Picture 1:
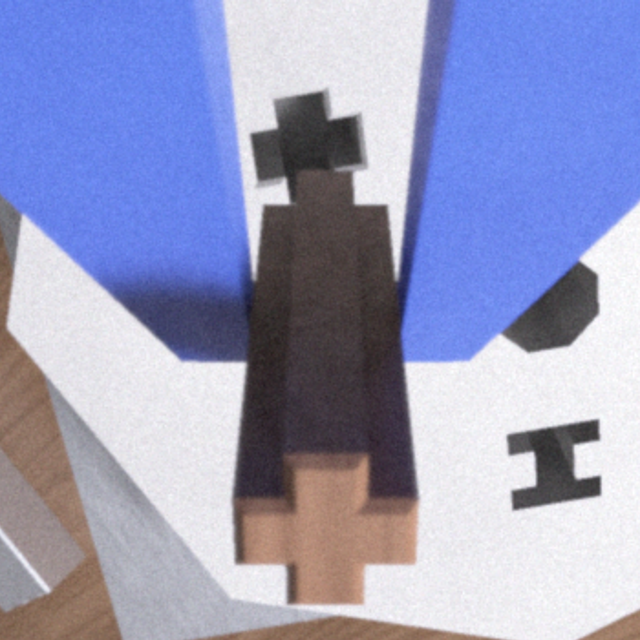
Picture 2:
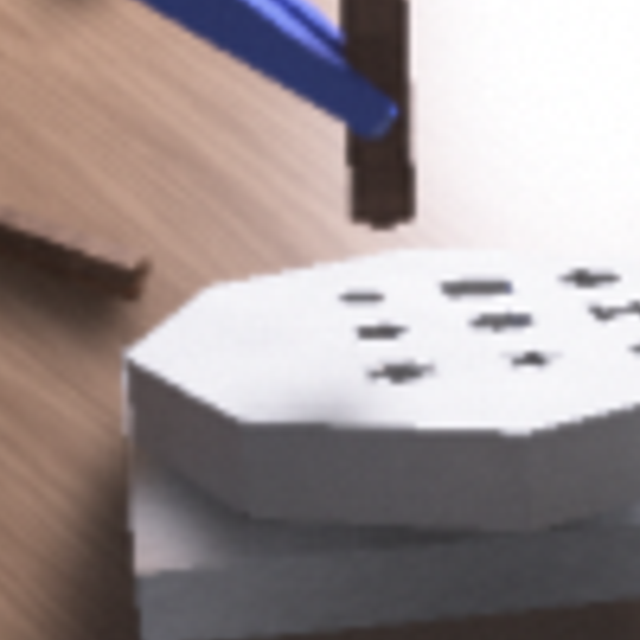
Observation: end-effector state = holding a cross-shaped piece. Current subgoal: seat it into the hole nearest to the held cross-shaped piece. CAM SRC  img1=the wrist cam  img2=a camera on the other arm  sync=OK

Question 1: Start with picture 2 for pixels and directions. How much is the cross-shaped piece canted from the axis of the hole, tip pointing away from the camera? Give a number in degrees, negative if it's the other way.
5.1
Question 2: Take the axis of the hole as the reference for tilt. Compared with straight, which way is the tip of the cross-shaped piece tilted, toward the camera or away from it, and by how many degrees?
Away from the camera, 5.1°
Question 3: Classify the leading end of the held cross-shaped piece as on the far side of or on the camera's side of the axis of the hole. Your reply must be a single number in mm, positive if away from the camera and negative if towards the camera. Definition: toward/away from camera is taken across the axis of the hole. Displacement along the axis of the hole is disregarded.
-0.4
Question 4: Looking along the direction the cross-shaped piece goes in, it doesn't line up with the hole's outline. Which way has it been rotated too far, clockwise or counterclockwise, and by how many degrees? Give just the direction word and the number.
clockwise 8.1
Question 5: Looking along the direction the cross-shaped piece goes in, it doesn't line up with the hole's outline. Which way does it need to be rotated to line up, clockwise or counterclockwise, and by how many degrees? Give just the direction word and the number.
counterclockwise 8.1
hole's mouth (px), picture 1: [306, 150]
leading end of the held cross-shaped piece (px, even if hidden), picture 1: [325, 227]
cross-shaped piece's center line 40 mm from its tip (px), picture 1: [325, 456]
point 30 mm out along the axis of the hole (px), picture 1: [332, 257]
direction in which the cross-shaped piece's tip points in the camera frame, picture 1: [0.00, -0.57, 0.82]
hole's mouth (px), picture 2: [401, 371]
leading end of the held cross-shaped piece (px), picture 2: [383, 220]
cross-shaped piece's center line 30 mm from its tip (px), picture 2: [375, 48]
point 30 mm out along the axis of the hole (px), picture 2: [392, 203]
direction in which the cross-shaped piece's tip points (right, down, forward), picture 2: [0.05, 0.92, 0.39]
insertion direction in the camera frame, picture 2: [0.06, 0.95, 0.30]
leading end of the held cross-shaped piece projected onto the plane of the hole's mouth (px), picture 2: [390, 372]
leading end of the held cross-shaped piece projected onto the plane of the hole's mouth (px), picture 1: [303, 134]
